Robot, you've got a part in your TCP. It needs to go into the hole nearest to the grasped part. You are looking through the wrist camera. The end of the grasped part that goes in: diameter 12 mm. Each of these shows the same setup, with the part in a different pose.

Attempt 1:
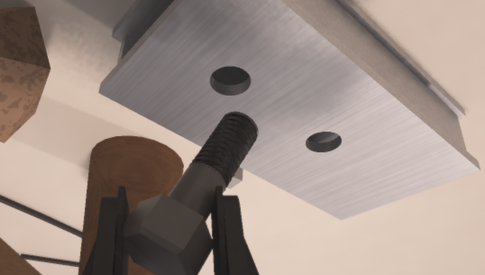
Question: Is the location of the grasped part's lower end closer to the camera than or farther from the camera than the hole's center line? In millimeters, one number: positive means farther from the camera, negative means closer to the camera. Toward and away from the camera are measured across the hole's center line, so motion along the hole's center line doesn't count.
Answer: -2.2
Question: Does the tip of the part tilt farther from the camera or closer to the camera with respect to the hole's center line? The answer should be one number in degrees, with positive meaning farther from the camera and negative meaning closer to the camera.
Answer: 10
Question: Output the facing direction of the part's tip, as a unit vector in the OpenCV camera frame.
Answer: [0.46, -0.71, 0.54]

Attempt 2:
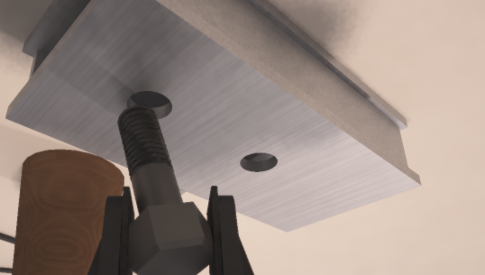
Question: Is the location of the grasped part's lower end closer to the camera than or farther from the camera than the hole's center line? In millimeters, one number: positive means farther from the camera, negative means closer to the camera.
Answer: 3.6
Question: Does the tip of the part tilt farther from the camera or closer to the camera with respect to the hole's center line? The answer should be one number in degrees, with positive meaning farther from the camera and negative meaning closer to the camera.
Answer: 12
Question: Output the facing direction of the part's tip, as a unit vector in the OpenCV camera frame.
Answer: [-0.26, -0.78, 0.57]

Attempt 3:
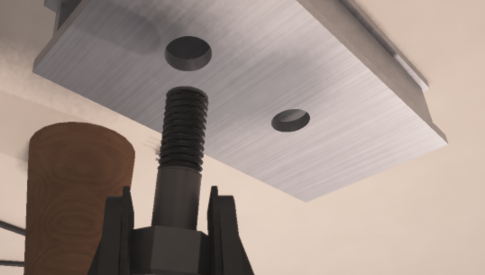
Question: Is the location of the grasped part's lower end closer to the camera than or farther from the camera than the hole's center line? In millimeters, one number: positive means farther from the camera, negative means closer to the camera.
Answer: 4.0
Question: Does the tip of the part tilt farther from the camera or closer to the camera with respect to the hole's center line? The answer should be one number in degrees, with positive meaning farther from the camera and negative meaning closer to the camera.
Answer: -11
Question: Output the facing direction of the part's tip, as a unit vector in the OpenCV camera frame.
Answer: [0.09, -0.96, 0.26]
